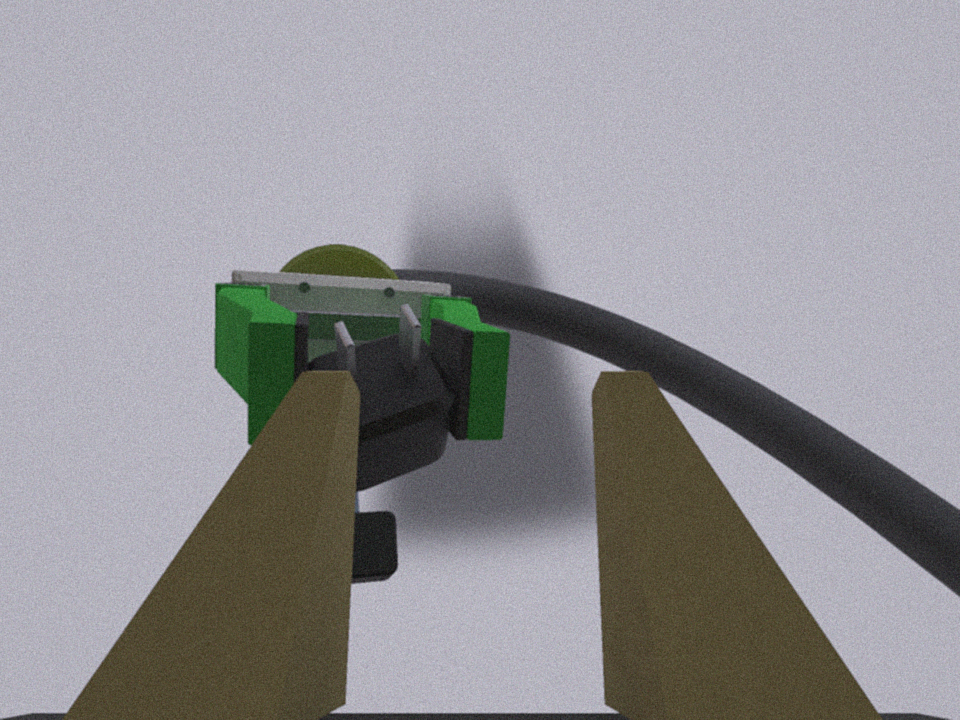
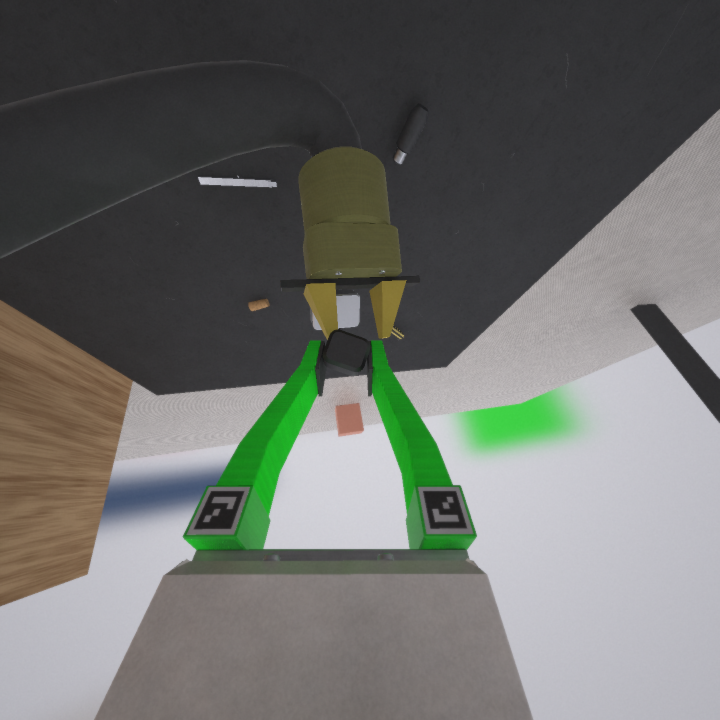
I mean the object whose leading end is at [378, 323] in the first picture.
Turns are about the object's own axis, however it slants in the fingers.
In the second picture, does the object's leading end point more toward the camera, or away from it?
Away
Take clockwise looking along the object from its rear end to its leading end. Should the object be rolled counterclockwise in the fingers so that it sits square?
Yes
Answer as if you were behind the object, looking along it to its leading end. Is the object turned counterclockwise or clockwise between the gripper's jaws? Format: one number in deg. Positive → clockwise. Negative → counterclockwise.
18.2
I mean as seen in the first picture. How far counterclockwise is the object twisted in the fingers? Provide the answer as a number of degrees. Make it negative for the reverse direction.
18.2
